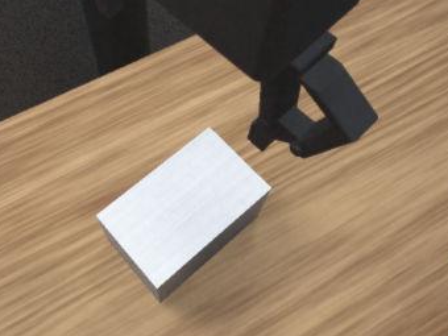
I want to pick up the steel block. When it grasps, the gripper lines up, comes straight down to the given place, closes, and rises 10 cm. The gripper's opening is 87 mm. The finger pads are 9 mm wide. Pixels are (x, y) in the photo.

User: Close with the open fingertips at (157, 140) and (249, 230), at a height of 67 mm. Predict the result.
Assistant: The fingers miss it, and close on air.
